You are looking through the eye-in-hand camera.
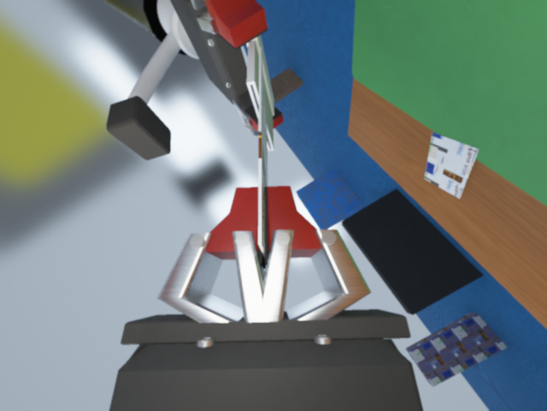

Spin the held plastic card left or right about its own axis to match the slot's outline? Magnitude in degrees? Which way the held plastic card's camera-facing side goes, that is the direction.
9° left

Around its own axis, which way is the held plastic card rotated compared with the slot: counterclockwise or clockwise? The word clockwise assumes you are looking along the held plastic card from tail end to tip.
Clockwise

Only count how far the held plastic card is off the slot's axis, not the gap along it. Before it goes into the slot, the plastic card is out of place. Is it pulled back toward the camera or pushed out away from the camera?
Pulled back

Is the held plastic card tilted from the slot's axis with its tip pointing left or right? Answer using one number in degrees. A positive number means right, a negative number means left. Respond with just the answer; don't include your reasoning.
0

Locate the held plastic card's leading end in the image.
[263, 100]

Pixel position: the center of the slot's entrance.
[262, 123]

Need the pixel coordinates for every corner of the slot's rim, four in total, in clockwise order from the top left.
[250, 86], [252, 86], [271, 148], [269, 148]

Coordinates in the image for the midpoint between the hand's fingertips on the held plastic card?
[264, 198]

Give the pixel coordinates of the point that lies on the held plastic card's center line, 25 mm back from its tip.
[264, 135]

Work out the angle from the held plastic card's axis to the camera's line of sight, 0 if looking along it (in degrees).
40

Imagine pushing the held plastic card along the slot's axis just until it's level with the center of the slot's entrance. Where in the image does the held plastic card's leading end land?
[263, 98]

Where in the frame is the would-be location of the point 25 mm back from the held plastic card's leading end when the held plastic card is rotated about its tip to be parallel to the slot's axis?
[264, 135]

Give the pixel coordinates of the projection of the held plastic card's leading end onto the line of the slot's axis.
[262, 125]

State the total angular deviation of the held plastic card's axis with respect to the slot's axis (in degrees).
0
